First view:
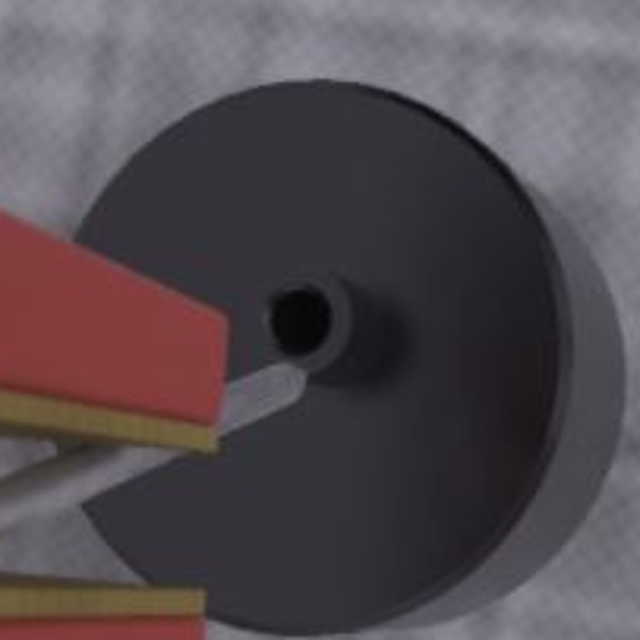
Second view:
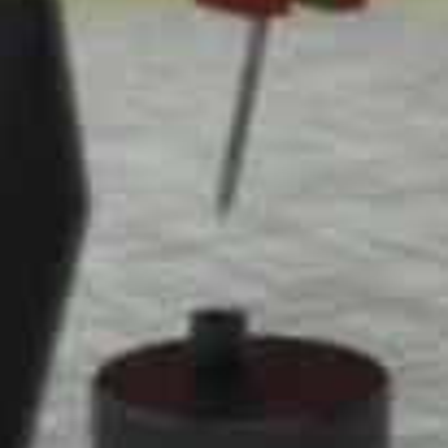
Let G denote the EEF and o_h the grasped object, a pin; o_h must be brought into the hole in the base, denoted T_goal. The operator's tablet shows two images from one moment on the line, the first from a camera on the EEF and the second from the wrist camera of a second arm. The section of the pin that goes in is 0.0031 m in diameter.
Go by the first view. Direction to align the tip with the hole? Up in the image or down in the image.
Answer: up

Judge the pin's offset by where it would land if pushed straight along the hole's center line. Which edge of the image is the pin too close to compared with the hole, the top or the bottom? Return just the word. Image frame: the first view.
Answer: bottom

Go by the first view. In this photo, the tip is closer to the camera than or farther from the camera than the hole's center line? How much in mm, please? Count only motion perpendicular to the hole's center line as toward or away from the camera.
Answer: closer, 6.8 mm

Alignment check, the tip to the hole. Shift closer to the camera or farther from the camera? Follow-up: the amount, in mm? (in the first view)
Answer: farther, 6.8 mm

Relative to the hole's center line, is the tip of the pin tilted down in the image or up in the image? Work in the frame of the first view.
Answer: up

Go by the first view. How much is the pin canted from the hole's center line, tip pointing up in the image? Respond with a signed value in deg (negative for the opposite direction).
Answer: +13
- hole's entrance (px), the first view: [297, 319]
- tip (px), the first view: [304, 374]
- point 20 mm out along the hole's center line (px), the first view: [213, 287]
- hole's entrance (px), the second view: [217, 315]
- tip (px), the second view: [221, 221]
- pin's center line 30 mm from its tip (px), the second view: [256, 42]
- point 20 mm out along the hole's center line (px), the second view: [216, 194]
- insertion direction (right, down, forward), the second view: [-0.02, 0.97, 0.24]
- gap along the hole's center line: 13.8 mm
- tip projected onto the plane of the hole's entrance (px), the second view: [222, 302]
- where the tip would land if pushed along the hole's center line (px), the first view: [356, 389]

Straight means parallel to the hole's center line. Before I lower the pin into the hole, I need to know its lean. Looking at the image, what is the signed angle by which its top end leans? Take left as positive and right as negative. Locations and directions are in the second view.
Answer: -11°

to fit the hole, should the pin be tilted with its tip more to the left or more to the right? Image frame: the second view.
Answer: right
